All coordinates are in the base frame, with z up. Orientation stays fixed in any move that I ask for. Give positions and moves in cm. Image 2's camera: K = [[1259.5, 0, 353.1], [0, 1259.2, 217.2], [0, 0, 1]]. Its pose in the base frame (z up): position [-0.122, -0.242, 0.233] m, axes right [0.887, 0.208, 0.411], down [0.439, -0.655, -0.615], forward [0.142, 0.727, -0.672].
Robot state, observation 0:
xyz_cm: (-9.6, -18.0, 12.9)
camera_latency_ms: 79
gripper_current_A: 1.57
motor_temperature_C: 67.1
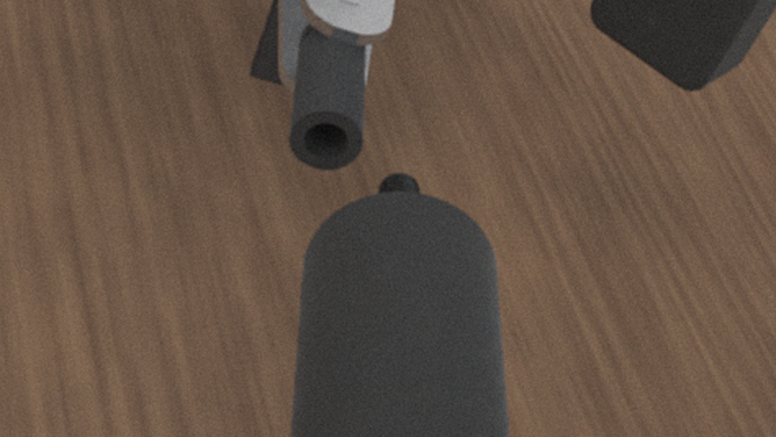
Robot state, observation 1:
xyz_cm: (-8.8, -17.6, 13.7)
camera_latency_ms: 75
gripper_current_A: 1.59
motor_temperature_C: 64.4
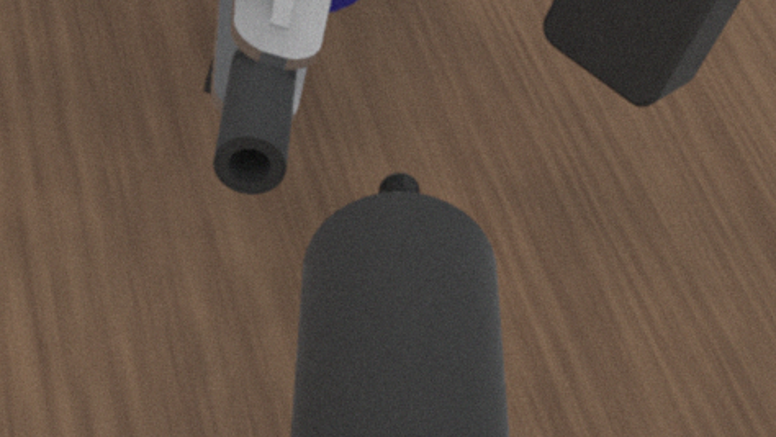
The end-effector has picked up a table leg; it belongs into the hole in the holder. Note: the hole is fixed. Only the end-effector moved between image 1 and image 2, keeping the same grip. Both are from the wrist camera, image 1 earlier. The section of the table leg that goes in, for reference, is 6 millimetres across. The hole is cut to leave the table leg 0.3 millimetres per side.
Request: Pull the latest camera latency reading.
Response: 75 ms
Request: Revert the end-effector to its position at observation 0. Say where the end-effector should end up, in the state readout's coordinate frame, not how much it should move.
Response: (-9.6, -18.0, 12.9)
